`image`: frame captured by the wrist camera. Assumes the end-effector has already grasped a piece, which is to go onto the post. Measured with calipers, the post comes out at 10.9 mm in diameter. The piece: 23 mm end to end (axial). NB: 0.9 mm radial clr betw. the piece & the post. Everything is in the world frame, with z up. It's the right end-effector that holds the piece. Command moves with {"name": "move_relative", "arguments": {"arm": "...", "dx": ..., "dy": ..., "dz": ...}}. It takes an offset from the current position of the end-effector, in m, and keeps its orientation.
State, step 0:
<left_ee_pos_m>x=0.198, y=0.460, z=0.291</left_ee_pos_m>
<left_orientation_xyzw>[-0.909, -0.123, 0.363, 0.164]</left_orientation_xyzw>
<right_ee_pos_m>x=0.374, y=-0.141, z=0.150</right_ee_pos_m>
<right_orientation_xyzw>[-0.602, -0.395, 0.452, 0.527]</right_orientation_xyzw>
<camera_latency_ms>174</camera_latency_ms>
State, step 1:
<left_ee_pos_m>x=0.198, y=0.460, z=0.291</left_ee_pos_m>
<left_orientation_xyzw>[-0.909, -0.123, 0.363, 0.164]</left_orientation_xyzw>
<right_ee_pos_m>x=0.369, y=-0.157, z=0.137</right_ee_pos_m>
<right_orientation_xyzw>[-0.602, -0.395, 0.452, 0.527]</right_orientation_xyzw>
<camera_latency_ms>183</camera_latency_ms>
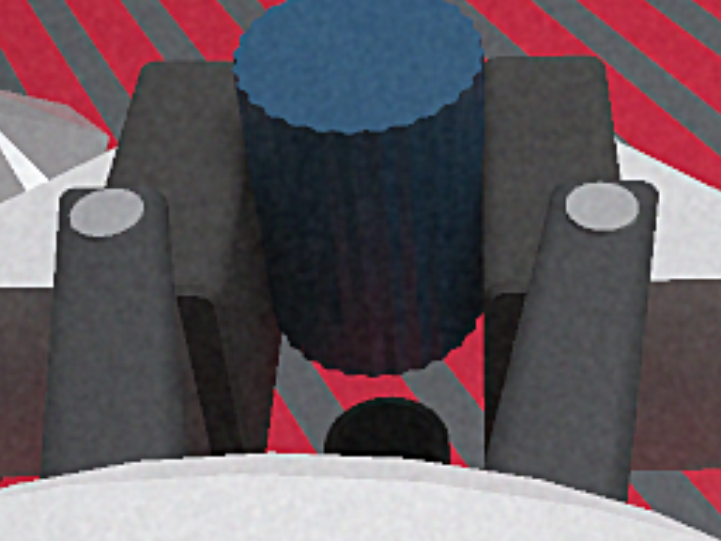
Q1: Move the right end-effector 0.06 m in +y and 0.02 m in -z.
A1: {"name": "move_relative", "arguments": {"arm": "right", "dx": 0.000, "dy": 0.060, "dz": -0.020}}
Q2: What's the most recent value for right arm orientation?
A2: [-0.602, -0.395, 0.452, 0.527]
